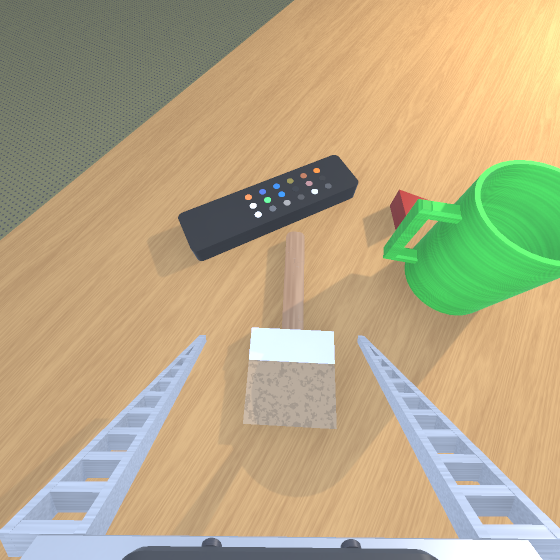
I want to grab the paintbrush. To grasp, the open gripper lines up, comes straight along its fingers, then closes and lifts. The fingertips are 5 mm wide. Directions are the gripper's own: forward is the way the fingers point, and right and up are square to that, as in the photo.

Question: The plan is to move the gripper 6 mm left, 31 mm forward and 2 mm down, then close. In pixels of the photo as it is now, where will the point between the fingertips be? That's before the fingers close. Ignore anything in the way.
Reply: (274, 321)

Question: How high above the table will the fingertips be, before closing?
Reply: 20 mm

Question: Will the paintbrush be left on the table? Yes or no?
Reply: Yes

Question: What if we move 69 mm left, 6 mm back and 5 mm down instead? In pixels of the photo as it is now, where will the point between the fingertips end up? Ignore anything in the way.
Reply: (180, 349)

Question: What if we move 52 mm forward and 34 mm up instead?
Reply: (281, 272)
